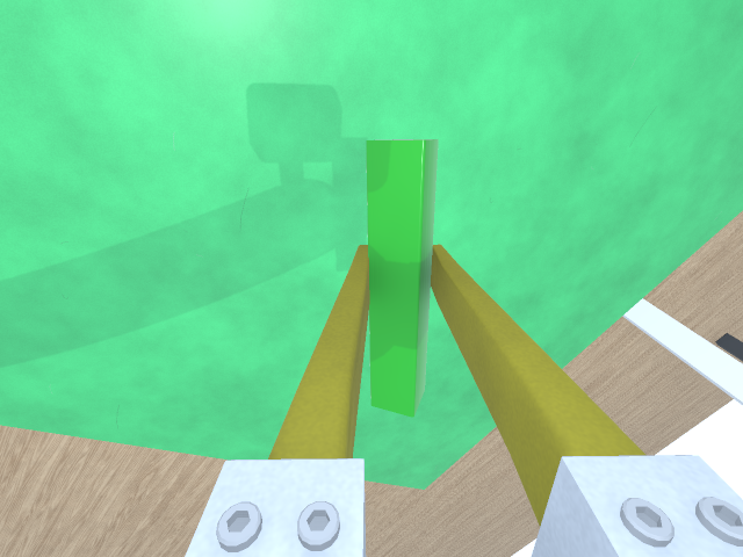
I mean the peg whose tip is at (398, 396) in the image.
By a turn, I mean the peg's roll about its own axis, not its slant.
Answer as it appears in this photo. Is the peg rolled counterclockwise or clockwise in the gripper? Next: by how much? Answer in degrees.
clockwise, 23°
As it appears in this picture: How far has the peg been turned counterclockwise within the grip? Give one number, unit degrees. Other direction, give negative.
-23
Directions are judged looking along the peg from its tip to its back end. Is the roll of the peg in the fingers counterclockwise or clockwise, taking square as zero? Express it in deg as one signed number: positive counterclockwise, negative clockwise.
23
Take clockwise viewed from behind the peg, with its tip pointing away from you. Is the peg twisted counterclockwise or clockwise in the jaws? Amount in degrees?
clockwise, 23°
